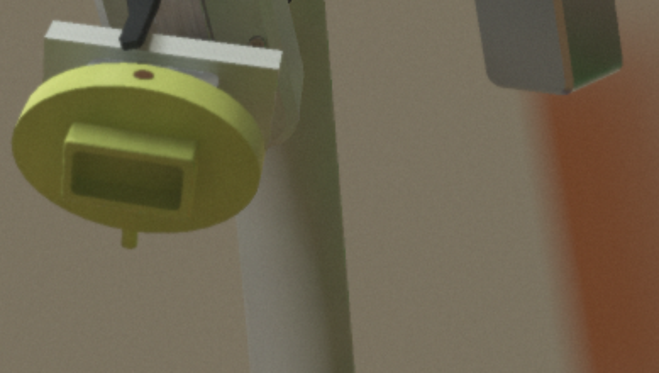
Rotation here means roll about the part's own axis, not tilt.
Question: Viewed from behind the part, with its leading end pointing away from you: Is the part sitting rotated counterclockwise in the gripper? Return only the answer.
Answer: yes
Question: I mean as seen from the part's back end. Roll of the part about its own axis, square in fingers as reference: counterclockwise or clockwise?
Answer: counterclockwise
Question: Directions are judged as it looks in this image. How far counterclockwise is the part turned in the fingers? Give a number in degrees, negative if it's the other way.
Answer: -19
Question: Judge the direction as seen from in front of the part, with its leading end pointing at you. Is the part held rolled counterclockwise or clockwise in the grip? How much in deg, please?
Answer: clockwise, 19 degrees
